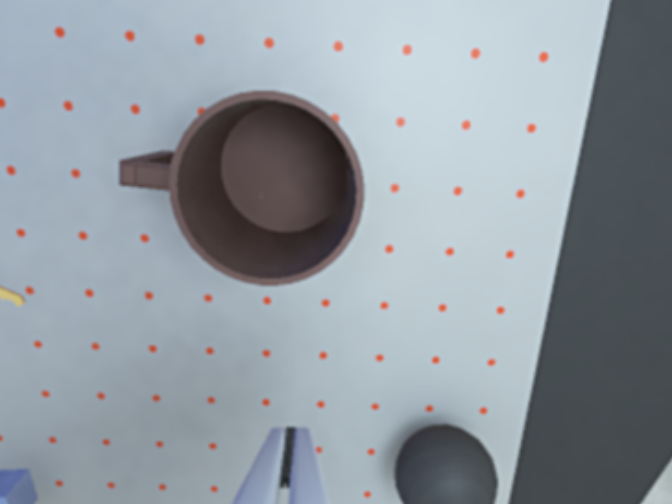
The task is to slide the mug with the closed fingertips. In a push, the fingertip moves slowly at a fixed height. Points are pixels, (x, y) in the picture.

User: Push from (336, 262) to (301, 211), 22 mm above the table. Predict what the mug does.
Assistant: It slides along with almost no turn.
